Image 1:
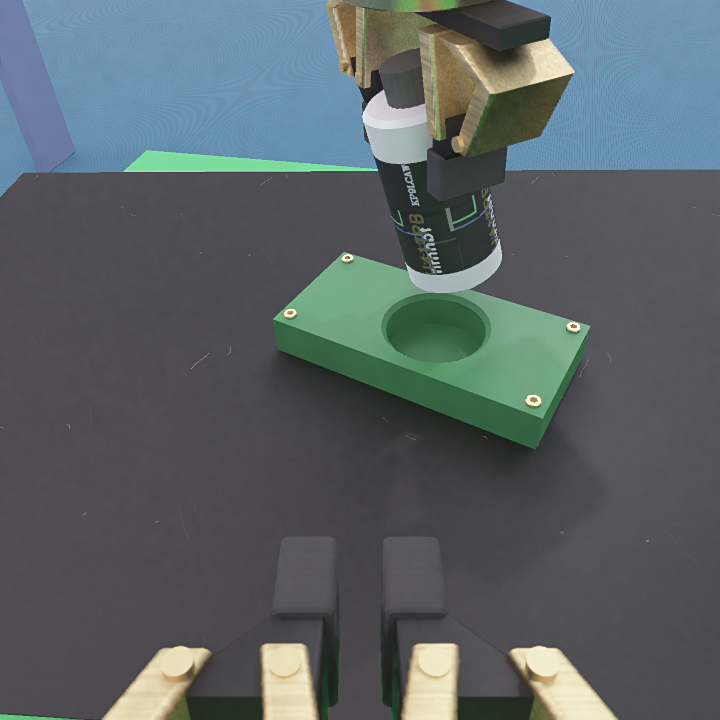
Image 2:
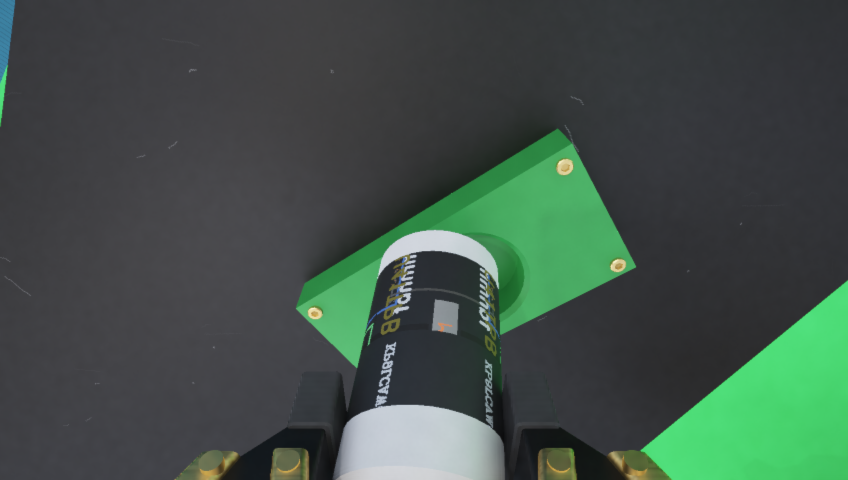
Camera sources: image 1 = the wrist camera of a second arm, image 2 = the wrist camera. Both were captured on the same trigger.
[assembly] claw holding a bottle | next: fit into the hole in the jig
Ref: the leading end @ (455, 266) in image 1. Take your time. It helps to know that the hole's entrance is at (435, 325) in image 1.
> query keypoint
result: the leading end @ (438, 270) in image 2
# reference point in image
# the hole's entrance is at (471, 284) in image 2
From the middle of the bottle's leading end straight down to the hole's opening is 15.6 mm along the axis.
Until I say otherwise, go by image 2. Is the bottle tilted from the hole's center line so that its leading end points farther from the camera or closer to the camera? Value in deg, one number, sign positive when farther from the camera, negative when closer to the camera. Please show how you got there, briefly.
Leading end at (438, 270)
50 mm back along its center line: (425, 409)
If it were straight, that would be at (448, 383)
The difference has a component of 28.5 px farther from the camera
At about 2.83 px/mm, that's 28.5 / 2.83 = 10.1 mm
Its tail end leans asin(10.1 / 50) = 12° that way, so its leading end points closer to the camera
Answer: -12

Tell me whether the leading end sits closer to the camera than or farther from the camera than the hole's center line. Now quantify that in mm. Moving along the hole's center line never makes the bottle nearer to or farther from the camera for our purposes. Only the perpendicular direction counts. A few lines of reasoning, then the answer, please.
Image 2: leading end at (438, 270), hole at (471, 284)
Image 1: leading end at (455, 266), hole at (435, 325)
Let g be the gap along the axis, d the offset away from image 2's camera, and s the offset to the right in image 2
s ≈ -10.8 mm
In image 2 it looks -6.5 mm out along the axis: 0.58 g + 0.81 d + 0.04 s = -6.5
In image 1 it looks 24.9 mm out along the axis: 0.77 g - 0.42 d - 0.48 s = 24.9
Solving: g = 15.5 mm, d = -18.6 mm
Answer: closer, 18.6 mm
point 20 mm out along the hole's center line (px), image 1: (437, 286)
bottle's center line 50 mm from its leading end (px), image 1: (429, 158)
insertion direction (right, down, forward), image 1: [0.04, 0.73, 0.68]
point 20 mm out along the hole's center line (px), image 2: (477, 317)
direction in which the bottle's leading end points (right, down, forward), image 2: [0.09, -0.68, 0.73]
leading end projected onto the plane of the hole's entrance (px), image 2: (437, 247)
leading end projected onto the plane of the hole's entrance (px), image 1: (453, 296)

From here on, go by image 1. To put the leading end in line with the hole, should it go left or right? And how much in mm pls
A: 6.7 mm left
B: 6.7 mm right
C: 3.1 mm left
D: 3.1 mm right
A

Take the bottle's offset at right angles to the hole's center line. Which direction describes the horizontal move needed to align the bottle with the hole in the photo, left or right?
Left
